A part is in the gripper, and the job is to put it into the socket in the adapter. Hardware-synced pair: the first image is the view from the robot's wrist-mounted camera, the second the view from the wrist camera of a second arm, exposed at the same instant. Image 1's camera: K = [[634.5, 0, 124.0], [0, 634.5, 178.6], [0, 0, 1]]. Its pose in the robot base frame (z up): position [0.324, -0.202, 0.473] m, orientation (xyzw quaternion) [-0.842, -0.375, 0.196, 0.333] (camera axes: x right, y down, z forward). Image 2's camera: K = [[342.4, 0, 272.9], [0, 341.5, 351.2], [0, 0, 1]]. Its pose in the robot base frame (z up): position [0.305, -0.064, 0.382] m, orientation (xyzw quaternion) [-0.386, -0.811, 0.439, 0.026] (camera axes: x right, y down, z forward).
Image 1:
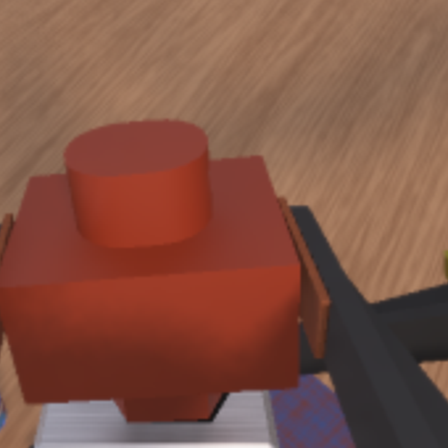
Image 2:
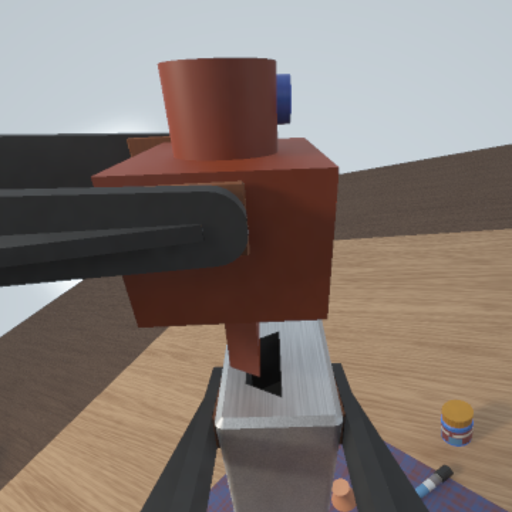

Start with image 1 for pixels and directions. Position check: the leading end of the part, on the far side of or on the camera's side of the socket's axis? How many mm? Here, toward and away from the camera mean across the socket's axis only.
Camera's side, 6.0 mm
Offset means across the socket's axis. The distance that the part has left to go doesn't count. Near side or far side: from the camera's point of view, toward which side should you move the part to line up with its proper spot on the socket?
Far side
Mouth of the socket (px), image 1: (169, 404)
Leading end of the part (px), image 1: (168, 407)
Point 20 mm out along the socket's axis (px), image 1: (166, 350)
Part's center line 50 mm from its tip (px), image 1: (148, 252)
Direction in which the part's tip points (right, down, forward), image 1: [0.12, 0.87, 0.48]
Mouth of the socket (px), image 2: (263, 361)
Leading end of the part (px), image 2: (246, 348)
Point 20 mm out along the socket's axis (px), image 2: (260, 315)
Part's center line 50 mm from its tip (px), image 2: (231, 197)
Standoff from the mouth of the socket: 5.8 mm
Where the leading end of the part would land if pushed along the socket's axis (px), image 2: (247, 361)
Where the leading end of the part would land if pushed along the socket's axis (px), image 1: (168, 422)
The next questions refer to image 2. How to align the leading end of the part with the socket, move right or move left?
Right
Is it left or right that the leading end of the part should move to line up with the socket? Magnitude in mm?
Right, 6.0 mm
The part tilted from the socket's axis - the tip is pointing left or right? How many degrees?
Left, 0.4 deg
